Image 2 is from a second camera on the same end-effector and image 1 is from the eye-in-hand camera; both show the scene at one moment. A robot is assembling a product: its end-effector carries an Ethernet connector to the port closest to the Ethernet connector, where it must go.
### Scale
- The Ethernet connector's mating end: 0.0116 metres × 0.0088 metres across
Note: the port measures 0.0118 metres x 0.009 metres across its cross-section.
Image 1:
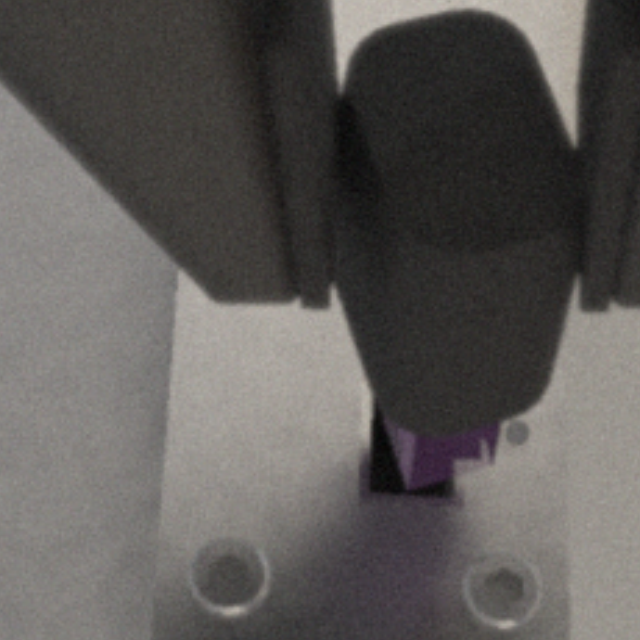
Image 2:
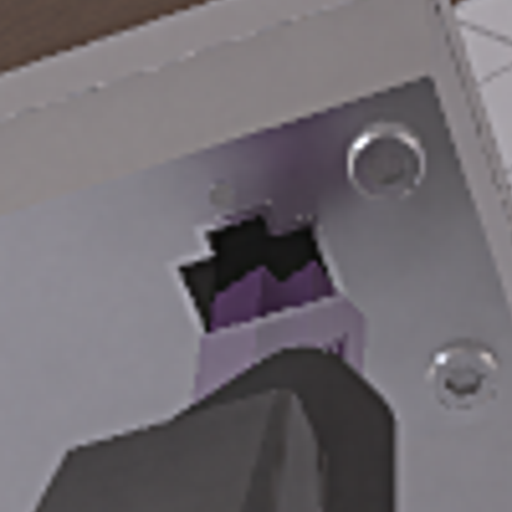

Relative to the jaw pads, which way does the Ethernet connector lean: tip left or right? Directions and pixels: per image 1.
Left

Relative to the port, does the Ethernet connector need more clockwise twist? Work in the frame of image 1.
Yes.

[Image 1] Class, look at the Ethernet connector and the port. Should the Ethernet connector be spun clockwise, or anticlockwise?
clockwise

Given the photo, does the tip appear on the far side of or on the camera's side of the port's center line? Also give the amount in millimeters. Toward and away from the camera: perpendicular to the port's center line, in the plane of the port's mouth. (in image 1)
3 mm to the camera's side

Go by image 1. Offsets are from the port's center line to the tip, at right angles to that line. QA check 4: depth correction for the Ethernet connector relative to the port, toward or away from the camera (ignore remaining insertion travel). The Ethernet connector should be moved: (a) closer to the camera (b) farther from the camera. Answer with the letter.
b

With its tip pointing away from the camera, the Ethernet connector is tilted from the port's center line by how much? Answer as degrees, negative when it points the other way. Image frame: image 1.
-0.8

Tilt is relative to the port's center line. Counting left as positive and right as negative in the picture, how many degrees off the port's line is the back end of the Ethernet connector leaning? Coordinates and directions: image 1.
3.6°

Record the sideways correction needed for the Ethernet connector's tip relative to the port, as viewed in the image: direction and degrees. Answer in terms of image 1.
Left, 3.6°
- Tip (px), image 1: (426, 411)
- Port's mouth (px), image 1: (413, 427)
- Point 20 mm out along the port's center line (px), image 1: (443, 316)
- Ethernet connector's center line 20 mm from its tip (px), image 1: (444, 282)
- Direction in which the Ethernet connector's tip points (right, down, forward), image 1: [-0.08, 0.44, 0.90]
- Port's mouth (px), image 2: (257, 280)
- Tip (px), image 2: (282, 326)
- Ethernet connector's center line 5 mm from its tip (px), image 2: (279, 361)
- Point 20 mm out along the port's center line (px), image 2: (243, 407)
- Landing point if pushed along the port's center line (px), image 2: (287, 270)
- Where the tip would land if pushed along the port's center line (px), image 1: (413, 458)

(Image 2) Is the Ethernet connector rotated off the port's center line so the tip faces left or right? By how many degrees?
0.0 degrees
